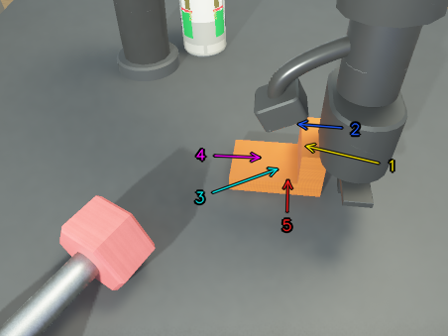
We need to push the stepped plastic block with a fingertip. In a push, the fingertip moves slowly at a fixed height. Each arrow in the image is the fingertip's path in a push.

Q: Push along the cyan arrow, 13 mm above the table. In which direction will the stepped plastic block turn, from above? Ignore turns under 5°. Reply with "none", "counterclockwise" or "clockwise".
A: clockwise
